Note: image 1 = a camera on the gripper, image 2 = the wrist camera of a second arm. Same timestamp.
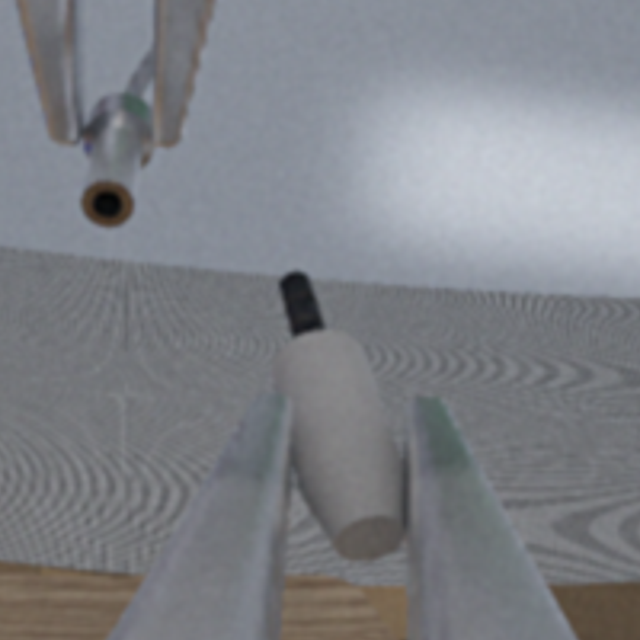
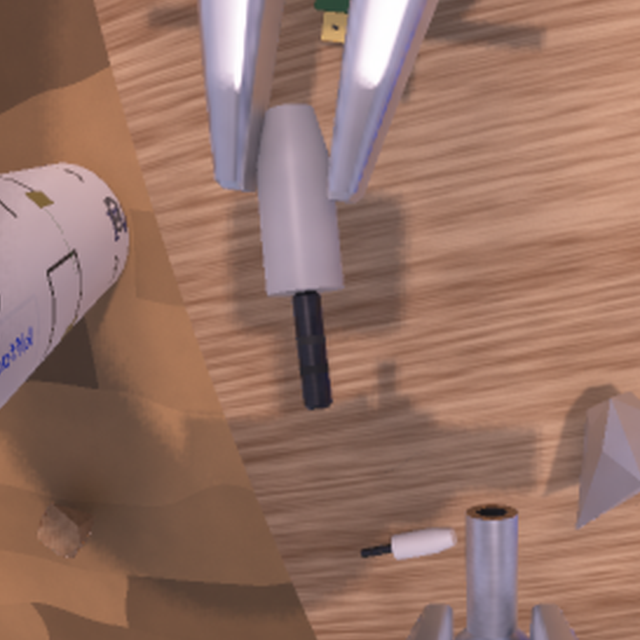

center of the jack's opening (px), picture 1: (107, 204)
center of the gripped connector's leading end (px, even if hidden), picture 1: (293, 280)
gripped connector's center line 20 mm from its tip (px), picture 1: (331, 408)
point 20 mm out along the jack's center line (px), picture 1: (91, 297)
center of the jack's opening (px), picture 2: (492, 512)
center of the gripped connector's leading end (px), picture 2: (318, 408)
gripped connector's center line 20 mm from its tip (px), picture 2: (300, 242)
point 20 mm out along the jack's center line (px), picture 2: (492, 343)
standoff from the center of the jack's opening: 11.7 mm
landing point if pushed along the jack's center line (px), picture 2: (322, 502)
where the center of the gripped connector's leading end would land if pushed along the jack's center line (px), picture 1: (288, 228)
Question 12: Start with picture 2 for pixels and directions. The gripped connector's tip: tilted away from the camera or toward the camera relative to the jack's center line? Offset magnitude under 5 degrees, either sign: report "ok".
toward
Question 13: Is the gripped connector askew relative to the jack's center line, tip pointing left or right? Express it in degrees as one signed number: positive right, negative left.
6
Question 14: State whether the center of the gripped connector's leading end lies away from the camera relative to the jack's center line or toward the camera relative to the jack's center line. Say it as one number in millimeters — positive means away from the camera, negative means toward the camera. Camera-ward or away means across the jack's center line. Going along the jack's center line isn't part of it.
4.8
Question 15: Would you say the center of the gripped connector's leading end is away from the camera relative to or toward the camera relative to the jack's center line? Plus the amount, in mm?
4.8 mm away
